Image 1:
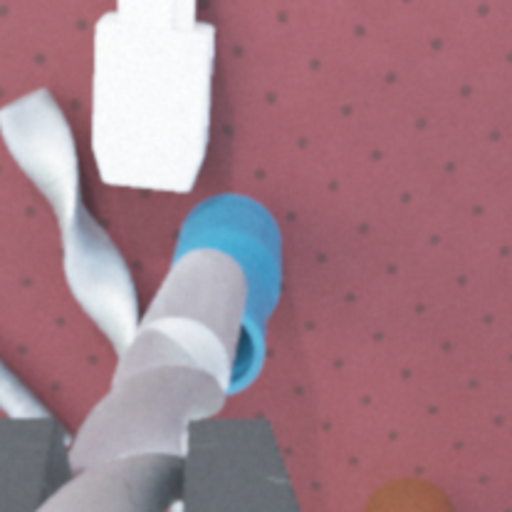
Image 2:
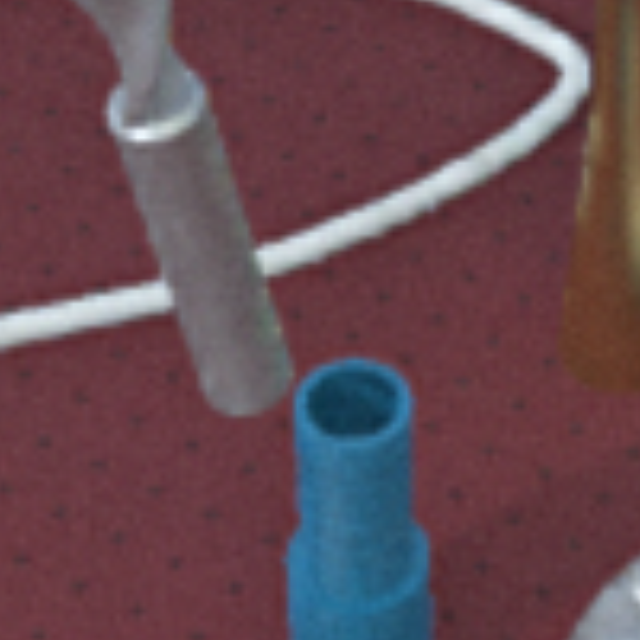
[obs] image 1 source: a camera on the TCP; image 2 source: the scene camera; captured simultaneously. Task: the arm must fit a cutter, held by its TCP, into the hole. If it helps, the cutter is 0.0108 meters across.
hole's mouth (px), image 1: (215, 350)
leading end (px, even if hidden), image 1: (207, 288)
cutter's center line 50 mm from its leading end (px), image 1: (177, 368)
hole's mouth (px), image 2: (352, 403)
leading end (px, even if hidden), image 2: (250, 384)
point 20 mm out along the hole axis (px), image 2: (348, 292)
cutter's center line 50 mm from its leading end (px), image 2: (158, 109)
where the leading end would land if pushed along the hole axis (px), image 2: (253, 440)
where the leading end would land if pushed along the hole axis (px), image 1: (211, 264)

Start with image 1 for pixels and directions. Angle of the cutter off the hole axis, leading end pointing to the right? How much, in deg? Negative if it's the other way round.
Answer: 2

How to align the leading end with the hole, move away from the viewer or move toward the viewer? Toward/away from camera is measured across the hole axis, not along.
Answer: away

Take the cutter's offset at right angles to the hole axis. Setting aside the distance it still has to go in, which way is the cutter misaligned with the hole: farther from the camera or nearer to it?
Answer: Nearer

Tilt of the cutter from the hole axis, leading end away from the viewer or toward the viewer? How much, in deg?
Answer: away, 10°

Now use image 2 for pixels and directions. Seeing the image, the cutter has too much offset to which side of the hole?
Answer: The left
